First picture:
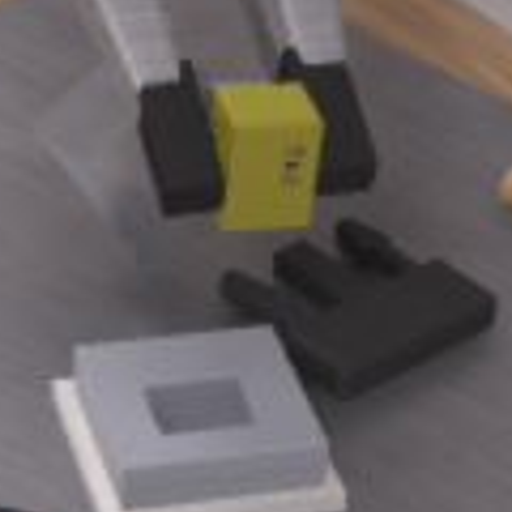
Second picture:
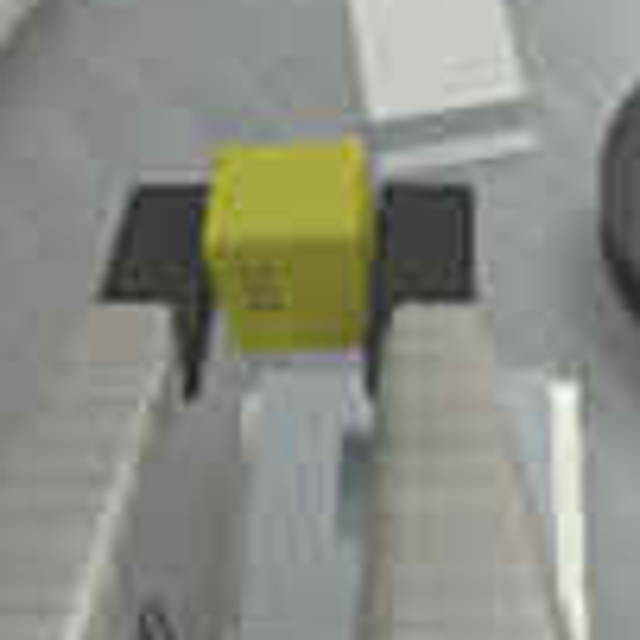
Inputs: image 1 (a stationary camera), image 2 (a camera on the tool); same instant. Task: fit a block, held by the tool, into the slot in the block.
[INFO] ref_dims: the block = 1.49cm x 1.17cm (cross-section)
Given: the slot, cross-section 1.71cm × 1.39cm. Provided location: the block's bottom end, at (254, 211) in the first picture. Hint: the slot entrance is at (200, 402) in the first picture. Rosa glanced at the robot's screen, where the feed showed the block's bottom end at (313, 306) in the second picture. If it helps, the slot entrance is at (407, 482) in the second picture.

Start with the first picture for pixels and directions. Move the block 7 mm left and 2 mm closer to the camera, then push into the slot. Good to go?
No. Tilt the block's tail end 2.6° left, pivoting on its leading end. Then make that move, and guide it straight in.
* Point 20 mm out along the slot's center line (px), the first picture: (206, 309)
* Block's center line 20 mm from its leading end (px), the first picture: (268, 107)
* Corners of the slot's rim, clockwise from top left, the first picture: (143, 384), (236, 373), (258, 421), (163, 432)
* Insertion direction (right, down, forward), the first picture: [-0.10, 0.73, 0.67]
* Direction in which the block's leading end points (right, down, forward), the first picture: [-0.14, 0.73, 0.67]
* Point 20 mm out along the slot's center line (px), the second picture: (394, 397)
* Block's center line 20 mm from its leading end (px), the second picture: (283, 193)
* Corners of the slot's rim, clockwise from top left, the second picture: (338, 430), (478, 427), (478, 537), (332, 540)
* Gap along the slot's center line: 39 mm
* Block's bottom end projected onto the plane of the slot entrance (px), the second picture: (347, 483)
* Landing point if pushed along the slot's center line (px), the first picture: (240, 398)
